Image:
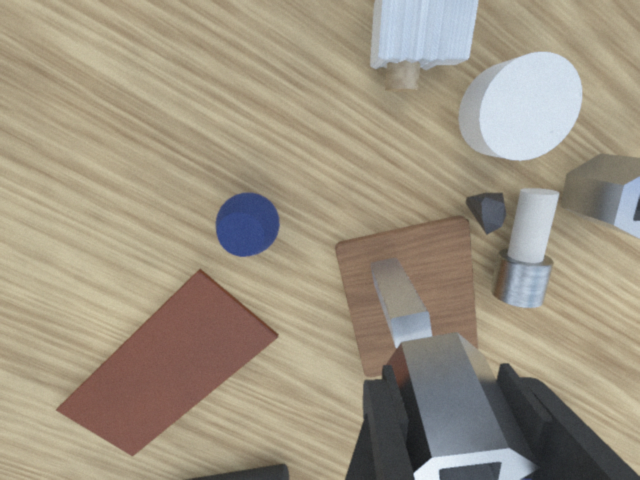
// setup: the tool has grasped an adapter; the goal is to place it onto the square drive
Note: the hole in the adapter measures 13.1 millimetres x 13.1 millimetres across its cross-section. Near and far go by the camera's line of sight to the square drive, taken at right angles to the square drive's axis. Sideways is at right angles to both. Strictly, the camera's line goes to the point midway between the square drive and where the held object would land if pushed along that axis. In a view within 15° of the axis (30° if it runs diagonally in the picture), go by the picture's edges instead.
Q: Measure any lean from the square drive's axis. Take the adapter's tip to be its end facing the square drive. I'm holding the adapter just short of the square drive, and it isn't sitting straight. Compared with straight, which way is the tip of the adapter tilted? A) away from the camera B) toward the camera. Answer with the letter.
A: B
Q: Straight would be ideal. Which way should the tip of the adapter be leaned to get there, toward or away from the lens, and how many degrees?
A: Away from the lens, 15°
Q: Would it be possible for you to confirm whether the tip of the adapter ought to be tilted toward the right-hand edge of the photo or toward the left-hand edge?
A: It ought to be tilted toward the left-hand edge.
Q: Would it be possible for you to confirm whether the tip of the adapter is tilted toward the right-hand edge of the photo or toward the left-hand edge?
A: It is tilted toward the right-hand edge.
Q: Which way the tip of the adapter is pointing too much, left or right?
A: It points too much to the right.
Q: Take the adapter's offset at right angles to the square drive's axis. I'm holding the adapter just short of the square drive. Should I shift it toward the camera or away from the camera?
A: I should shift it toward the camera.
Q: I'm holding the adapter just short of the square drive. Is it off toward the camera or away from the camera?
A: It's off away from the camera.
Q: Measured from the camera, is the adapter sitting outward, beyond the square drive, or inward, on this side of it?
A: Outward
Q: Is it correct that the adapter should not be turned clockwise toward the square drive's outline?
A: No
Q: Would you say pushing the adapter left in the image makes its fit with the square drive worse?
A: No
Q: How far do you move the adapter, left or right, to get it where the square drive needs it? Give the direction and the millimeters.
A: 1.2 mm left
